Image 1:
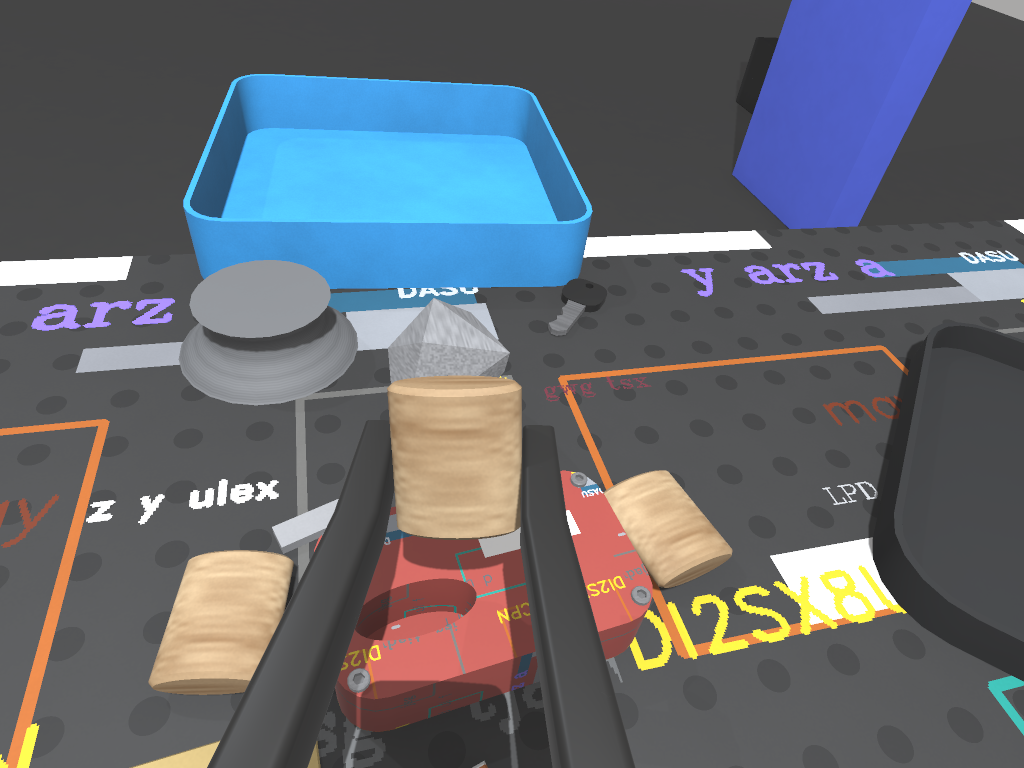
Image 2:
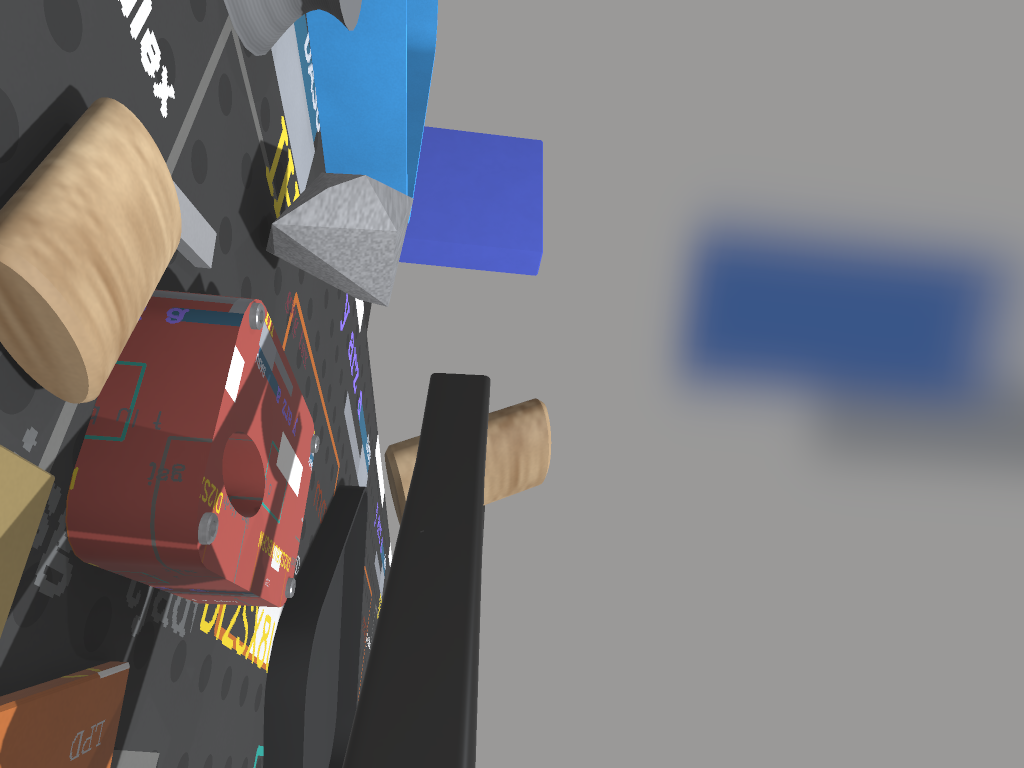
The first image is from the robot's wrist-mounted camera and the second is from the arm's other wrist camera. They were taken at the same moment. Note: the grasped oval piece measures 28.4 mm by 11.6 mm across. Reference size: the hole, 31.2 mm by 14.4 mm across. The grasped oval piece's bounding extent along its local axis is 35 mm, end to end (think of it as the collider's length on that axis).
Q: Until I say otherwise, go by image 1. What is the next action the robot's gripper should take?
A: Swing the grasped oval piece's rear end 5° right and 24° to the near side, pivoting on its leading end. Roll it 21° counterclockwise, as seen from its rear end. Shift the grasped oval piece 9.4 mm left and 4.3 mm to the near side. Then guide it straight in.
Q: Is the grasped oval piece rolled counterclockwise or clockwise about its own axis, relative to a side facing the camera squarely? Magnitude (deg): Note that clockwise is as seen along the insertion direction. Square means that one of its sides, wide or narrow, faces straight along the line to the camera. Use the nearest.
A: Clockwise, 5°
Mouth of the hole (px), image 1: (416, 608)
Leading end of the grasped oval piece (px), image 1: (459, 529)
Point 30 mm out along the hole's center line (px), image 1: (416, 539)
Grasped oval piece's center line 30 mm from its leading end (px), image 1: (455, 405)
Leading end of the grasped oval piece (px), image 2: (394, 493)
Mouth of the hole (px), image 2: (246, 476)
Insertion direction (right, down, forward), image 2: [-0.99, -0.08, -0.10]
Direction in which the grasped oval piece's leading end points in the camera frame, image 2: [-0.91, 0.28, -0.30]
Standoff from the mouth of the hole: 27.9 mm
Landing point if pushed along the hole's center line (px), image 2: (259, 484)
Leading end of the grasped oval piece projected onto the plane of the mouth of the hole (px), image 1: (454, 592)
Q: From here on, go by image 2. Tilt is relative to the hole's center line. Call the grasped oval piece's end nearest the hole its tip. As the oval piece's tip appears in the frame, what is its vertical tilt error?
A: Tip tilted down
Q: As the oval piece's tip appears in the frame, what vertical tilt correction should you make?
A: Tip tilted up
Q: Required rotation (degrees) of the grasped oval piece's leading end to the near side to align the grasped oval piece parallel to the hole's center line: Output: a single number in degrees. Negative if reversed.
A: -10
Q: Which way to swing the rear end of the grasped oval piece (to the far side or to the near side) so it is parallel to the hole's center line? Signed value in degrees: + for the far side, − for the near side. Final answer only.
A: -10
